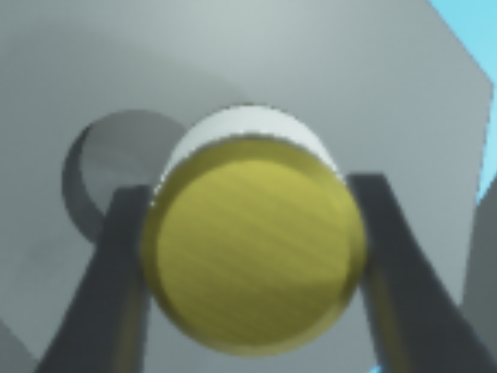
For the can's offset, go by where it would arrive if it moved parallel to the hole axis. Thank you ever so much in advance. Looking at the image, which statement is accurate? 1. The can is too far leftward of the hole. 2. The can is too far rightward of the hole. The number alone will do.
2
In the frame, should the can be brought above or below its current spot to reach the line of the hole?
Below
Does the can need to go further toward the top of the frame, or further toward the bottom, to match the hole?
Further toward the bottom
